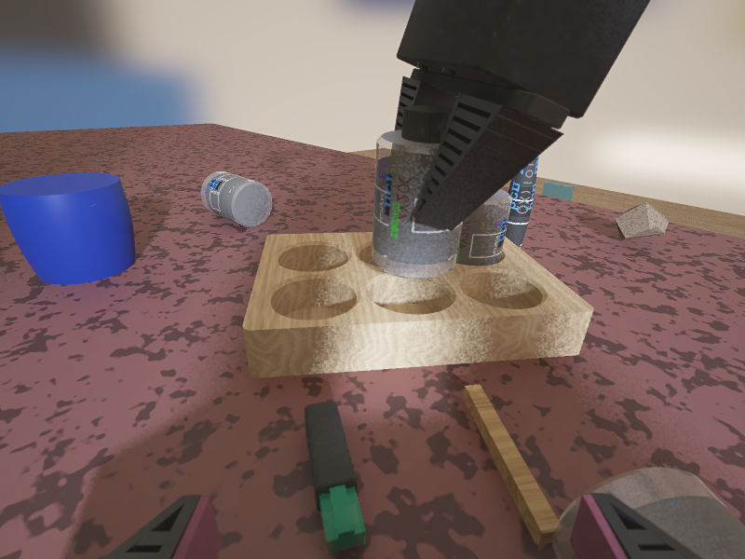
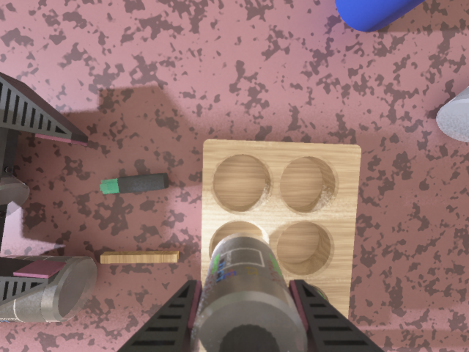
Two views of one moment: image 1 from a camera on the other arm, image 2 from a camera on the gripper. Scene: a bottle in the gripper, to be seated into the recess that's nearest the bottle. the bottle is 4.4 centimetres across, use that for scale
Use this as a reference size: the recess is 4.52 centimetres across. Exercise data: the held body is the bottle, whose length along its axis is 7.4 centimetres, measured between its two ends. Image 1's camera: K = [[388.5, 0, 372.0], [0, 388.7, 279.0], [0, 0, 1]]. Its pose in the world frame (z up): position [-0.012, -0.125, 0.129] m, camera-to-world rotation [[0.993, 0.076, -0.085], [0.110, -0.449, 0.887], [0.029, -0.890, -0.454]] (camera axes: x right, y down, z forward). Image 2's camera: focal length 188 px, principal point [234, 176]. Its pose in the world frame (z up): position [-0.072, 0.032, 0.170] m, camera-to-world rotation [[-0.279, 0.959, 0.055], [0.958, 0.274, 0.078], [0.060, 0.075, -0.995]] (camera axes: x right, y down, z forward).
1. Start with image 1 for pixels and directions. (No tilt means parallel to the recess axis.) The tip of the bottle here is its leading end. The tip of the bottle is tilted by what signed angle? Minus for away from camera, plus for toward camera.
-4°

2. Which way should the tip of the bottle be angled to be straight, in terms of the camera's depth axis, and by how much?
Toward the camera, 4°

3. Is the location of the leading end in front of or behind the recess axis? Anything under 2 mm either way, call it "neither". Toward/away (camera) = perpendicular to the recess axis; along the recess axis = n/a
neither

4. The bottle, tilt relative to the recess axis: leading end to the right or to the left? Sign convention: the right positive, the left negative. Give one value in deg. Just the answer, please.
-1

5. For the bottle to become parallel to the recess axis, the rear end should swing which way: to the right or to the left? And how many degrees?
left, 1 degree
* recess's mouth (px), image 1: [410, 290]
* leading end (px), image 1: [413, 260]
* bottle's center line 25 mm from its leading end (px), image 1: [417, 215]
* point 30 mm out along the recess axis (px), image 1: [414, 239]
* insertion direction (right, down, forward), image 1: [-0.03, 0.89, 0.45]
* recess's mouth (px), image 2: [240, 249]
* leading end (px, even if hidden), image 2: [243, 262]
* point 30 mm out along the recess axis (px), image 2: [244, 272]
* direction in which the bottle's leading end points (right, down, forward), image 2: [0.01, -0.07, 1.00]
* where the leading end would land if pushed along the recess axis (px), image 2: [240, 249]
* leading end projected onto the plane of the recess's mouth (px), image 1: [410, 290]
